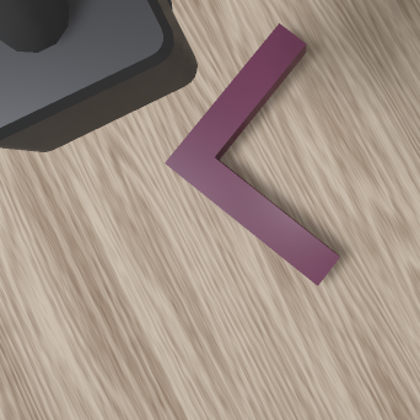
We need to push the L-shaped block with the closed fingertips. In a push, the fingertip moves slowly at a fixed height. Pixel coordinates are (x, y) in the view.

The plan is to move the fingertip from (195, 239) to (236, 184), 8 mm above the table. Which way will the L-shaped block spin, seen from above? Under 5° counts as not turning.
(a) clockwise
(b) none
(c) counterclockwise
b
